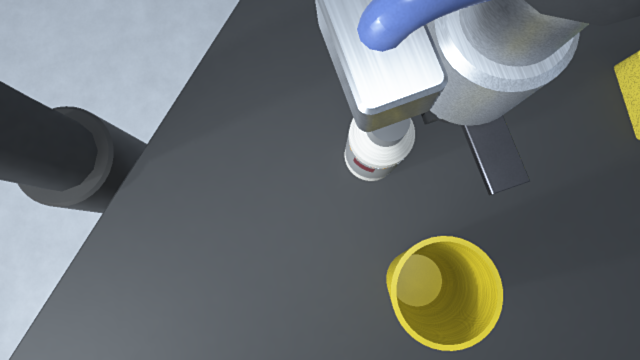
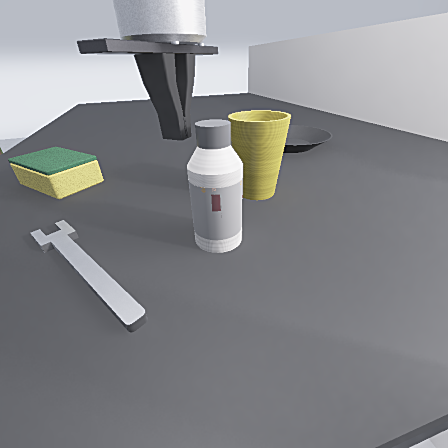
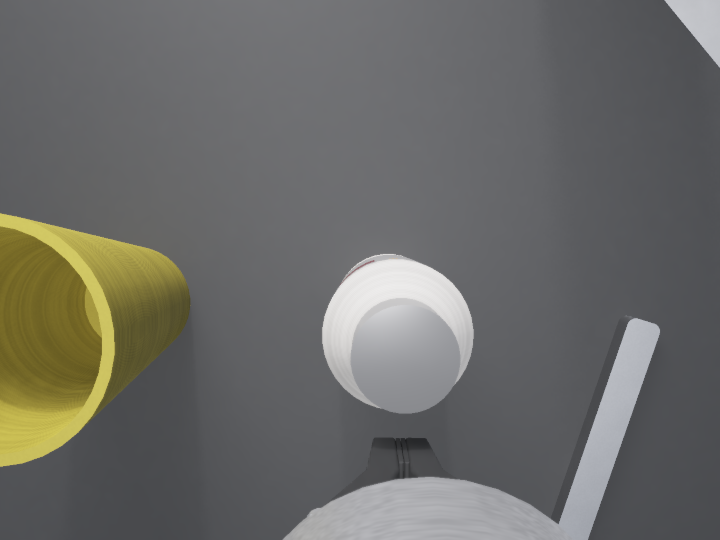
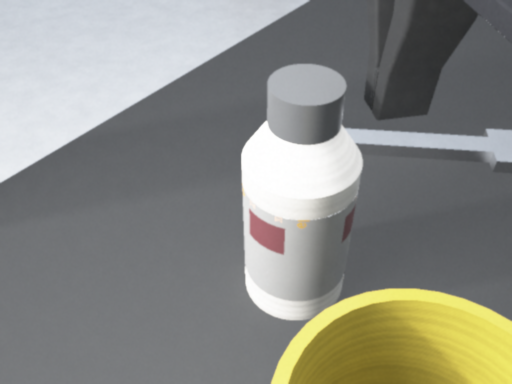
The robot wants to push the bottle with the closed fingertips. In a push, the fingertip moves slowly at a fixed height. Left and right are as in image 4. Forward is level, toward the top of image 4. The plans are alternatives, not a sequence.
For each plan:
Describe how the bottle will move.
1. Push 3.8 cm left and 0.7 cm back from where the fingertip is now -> It starts to tip over.
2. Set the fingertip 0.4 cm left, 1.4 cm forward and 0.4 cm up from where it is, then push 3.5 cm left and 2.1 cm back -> It starts to tip over.
